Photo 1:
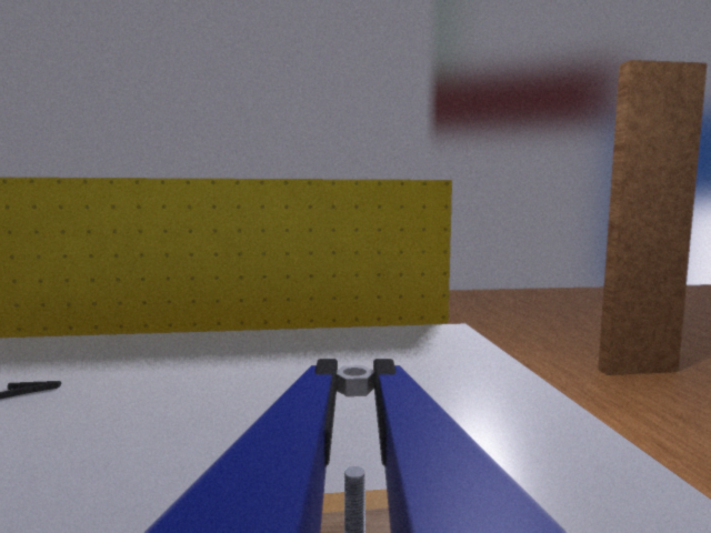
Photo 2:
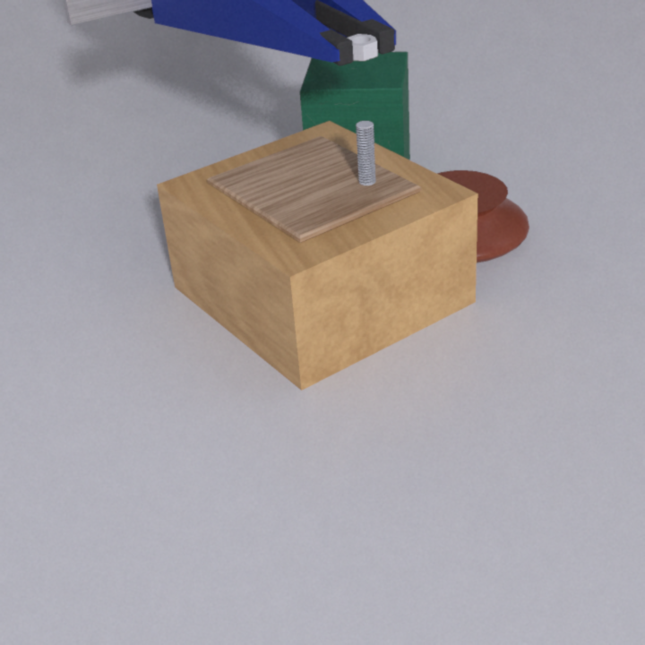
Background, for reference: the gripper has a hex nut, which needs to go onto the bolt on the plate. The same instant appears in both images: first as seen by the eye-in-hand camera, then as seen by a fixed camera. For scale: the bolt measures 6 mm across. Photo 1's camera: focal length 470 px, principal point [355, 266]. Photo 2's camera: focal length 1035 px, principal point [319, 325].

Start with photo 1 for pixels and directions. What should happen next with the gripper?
It's lined up and straight, so guide it straight on.
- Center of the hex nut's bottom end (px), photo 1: [354, 389]
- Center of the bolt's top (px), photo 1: [354, 471]
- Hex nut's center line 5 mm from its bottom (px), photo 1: [354, 372]
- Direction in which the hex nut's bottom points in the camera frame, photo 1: [0.00, 0.99, 0.13]
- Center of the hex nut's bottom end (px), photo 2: [361, 55]
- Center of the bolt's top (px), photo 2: [364, 124]
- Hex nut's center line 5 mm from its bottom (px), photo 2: [360, 40]
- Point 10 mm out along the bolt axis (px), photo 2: [363, 95]
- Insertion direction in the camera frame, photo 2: [0.07, 0.82, 0.57]
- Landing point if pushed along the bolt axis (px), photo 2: [364, 124]
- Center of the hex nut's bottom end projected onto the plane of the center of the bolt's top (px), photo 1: [354, 471]
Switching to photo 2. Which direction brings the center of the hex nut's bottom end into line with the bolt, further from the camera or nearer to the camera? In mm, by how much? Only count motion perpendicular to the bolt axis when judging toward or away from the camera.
0 mm
